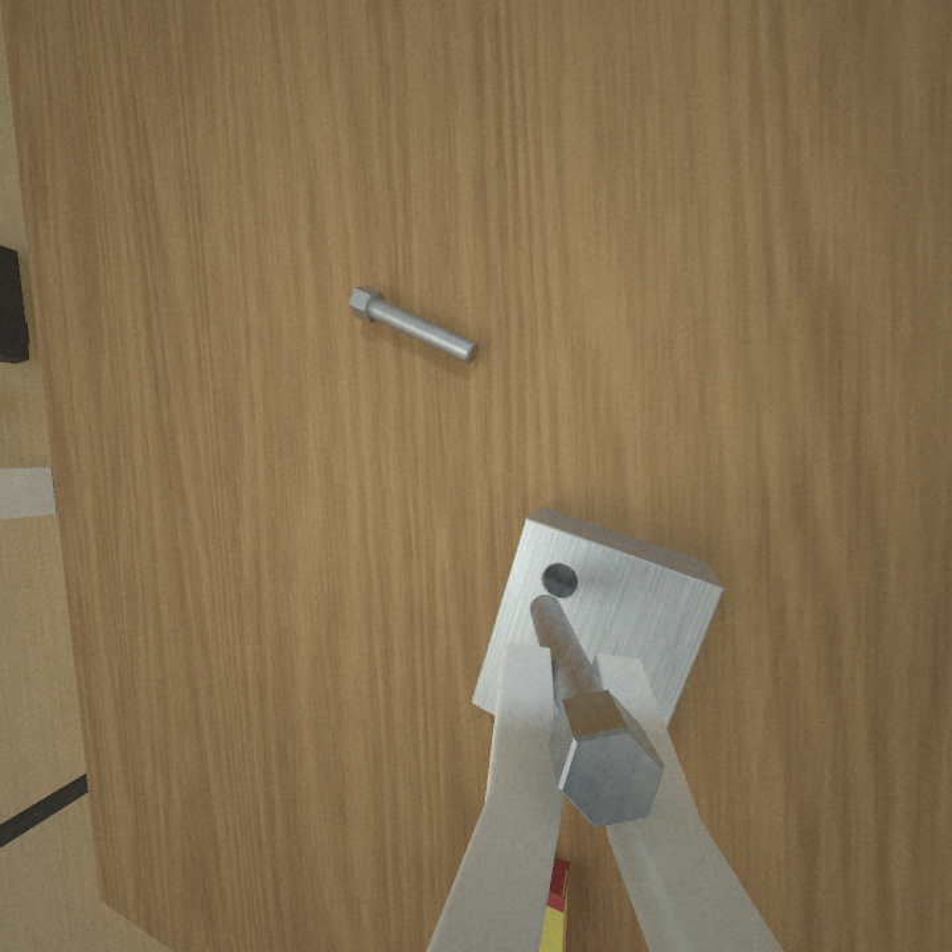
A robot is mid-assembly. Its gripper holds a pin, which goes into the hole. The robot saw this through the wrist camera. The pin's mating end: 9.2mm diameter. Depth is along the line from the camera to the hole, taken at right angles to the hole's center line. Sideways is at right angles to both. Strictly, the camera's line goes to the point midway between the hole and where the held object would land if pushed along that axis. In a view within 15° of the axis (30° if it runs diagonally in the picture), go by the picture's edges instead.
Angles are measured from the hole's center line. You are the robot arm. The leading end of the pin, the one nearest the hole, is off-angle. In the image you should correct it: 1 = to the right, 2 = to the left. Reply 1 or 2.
1
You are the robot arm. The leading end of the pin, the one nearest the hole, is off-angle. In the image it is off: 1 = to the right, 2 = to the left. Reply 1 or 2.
2
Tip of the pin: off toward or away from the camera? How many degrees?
Away, 11.4°
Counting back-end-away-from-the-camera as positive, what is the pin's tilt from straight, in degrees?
-11.4 degrees
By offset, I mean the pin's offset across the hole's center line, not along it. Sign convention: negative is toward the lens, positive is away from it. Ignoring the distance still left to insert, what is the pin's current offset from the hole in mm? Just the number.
3.7
